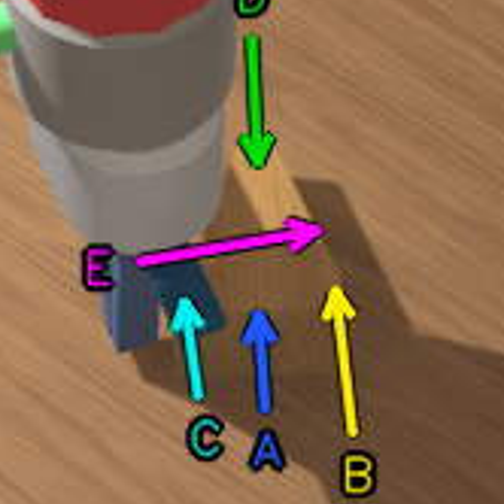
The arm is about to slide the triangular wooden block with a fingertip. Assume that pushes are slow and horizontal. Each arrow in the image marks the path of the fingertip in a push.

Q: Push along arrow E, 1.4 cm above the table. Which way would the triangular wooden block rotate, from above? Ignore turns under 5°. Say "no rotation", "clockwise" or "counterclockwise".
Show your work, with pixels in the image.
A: The push goes from [140, 261] to [315, 231].
In the image, it goes mostly right.
The center of mass is at [259, 272]. Projected to the push's height, it's at [258, 282].
The push's line passes above the center of mass.
Pushing right, above the center of mass, turns it clockwise.
Answer: clockwise
